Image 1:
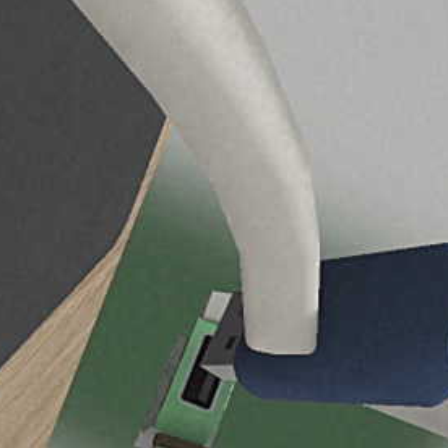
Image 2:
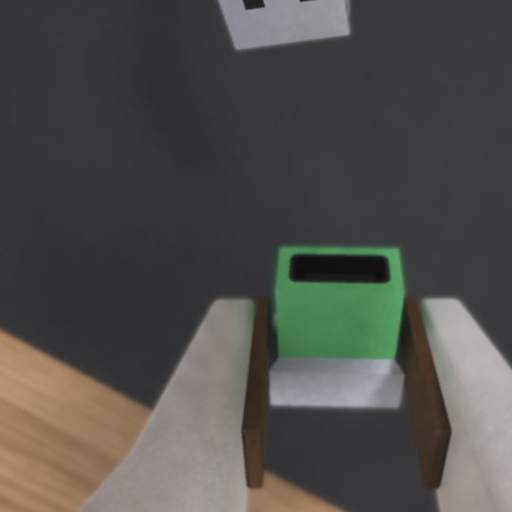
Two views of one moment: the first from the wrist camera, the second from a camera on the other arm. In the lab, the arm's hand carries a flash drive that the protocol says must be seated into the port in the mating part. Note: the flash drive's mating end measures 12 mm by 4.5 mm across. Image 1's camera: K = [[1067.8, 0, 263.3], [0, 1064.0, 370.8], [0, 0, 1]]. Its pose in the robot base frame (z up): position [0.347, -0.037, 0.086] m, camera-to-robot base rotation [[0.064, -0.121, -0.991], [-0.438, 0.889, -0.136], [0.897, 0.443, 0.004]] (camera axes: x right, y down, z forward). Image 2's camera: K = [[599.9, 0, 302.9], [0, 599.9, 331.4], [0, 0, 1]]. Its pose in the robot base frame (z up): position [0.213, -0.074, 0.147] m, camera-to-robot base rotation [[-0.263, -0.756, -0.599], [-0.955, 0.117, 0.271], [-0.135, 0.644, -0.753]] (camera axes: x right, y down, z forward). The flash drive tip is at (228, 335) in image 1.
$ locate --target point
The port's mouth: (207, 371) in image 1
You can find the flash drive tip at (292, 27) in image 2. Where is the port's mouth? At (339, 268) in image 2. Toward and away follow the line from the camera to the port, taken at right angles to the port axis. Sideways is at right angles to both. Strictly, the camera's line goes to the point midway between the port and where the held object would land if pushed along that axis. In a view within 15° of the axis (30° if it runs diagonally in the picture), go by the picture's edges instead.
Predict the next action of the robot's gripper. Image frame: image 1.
Tilt the flash drive's tail end 26° to the left and 6° further from the camera, pivoting on its tip. Move the flash drive 6 mm further from the camera. Then slide it straight in.
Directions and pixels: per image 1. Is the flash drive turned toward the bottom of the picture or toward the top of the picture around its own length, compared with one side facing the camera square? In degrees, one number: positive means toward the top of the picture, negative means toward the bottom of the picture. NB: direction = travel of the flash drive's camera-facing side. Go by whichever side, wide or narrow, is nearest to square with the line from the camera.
31
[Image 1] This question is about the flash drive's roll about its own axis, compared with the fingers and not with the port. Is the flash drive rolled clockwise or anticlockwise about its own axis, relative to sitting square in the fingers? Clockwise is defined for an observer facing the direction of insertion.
Clockwise
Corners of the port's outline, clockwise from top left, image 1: (205, 333), (234, 345), (209, 411), (179, 399)
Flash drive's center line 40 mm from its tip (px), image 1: (422, 325)
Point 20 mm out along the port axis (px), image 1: (232, 329)
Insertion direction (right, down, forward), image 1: [-0.24, 0.32, 0.92]
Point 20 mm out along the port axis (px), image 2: (345, 130)
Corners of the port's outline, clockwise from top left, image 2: (293, 256), (384, 257), (387, 281), (292, 279)
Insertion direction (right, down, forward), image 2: [0.01, 0.72, 0.70]
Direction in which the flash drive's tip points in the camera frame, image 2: [0.17, 0.35, 0.92]
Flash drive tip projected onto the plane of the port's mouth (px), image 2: (296, 263)
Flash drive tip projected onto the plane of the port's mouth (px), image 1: (190, 400)
